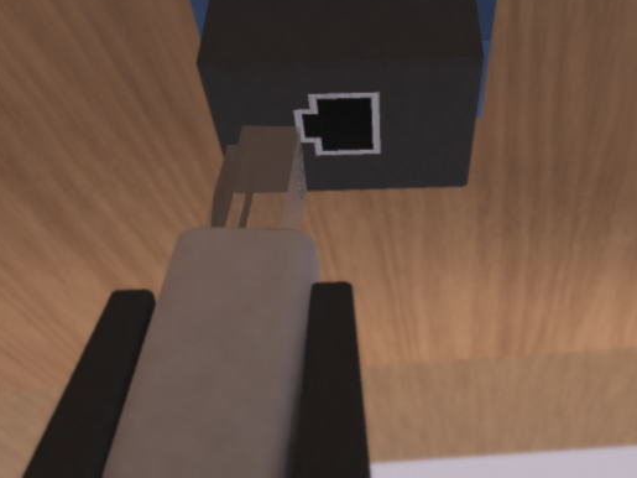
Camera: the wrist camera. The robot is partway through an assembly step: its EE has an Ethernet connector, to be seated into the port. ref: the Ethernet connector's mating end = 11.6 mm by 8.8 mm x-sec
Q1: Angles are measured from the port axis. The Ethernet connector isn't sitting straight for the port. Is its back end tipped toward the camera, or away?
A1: Toward
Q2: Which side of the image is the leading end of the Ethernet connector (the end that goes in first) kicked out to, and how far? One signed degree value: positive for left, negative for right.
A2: -5°
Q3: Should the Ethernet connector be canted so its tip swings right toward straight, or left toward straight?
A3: Left
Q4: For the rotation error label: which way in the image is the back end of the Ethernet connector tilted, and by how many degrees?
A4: Left, 5°
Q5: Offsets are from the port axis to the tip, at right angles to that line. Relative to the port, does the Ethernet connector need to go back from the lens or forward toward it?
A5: Back from the lens, 6.5 mm.
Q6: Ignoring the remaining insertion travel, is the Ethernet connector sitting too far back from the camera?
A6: No.
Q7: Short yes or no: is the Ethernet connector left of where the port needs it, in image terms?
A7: Yes
